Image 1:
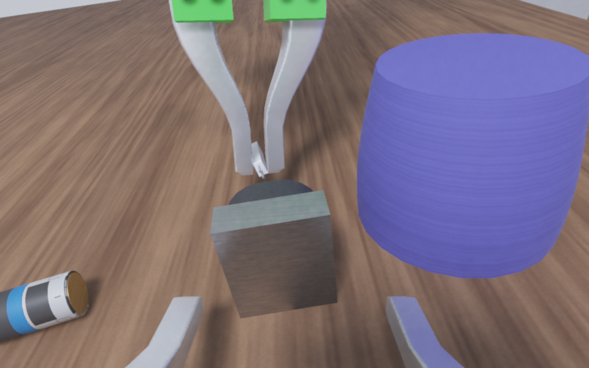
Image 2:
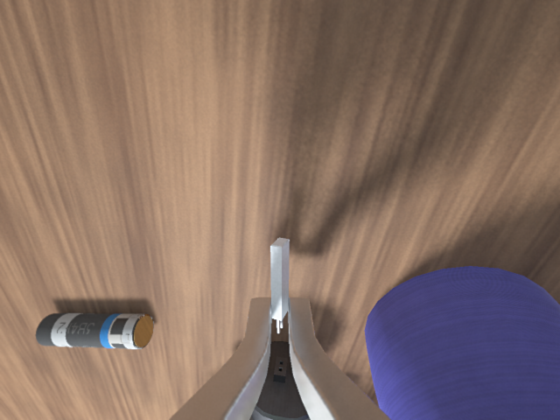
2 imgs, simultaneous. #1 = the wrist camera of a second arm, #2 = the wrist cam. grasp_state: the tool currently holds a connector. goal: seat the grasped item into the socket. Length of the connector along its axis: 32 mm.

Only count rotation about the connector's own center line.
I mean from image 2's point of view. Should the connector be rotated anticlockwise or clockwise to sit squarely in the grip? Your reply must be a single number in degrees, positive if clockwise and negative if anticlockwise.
-22
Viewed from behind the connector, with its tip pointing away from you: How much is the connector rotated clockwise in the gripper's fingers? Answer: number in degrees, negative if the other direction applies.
22
